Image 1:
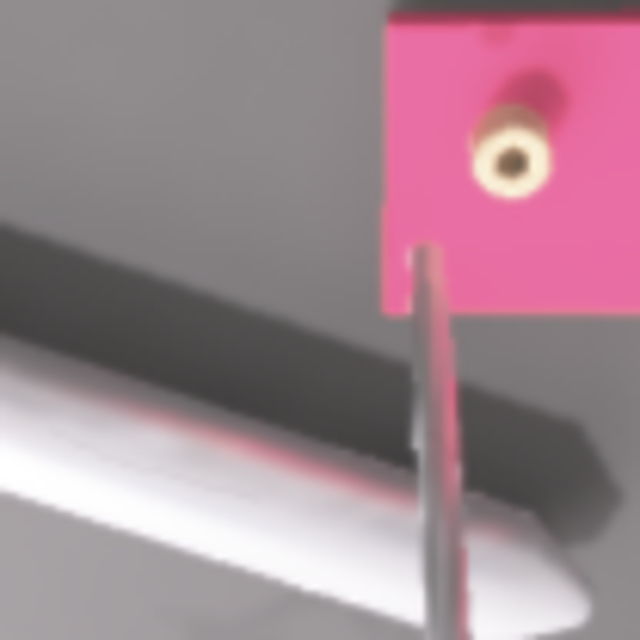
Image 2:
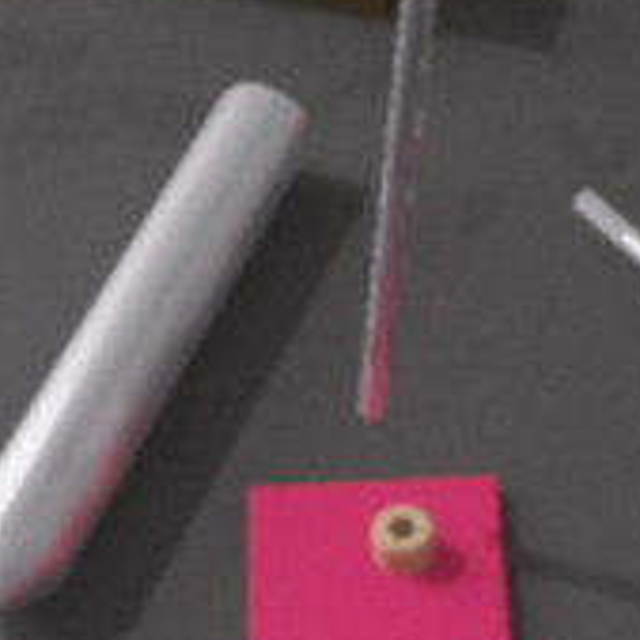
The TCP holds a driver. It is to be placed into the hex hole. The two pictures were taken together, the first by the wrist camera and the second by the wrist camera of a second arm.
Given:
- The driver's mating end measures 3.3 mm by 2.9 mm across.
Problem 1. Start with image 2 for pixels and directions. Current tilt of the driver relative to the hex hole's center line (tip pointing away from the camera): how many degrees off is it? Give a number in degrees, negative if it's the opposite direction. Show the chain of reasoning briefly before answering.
If it were straight, the driver would be seen about 41° from end-on
It's seen about 43° from end-on
Its rear end leans 43 - 41 = 2° away from the camera, so its tip points toward the camera
So: -2
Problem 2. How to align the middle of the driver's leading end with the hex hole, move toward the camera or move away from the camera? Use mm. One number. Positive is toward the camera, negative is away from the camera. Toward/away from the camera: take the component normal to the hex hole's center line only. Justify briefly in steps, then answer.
Image 2: tip at (372, 412), hex hole at (403, 527)
Image 1: tip at (426, 255), hex hole at (513, 163)
Let g be the gap along the axis, d the offset away from image 2's camera, and s the offset to the right in image 2
s ≈ -3.1 mm
In image 2 it looks 14.1 mm out along the axis: 0.62 g + 0.79 d + 0.01 s = 14.1
In image 1 it looks -9.2 mm across the axis (right is positive): -0.98 d + 0.18 s = -9.2
Solving: g = 11.6 mm, d = 8.8 mm
So: 8.8
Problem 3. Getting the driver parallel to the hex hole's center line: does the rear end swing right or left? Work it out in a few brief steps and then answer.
Tip at (372, 412)
50 mm back along its center line: (408, 90)
If it were straight, that would be at (355, 100)
The difference has a component of 54.1 px right
At about 9.55 px/mm, that's 54.1 / 9.55 = 5.7 mm
Its rear end leans asin(5.7 / 50) = 7° that way, so its tip points left
So: Left
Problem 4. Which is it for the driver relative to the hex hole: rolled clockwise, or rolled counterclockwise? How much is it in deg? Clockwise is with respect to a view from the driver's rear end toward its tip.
Can't tell exactly from this view: probably between 23° clockwise and 18° counterclockwise. I'd look again from closer, or from another side.
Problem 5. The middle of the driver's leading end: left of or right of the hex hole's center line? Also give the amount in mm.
3.1 mm left
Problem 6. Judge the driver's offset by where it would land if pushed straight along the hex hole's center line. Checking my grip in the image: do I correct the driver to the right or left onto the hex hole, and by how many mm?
Right, 3.1 mm
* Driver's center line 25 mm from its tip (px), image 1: (433, 372)
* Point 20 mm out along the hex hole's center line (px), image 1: (531, 269)
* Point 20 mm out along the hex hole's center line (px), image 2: (398, 421)
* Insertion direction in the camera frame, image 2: [0.05, 0.63, 0.78]
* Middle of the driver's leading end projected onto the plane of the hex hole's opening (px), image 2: (375, 473)
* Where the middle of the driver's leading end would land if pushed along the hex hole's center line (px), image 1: (419, 194)
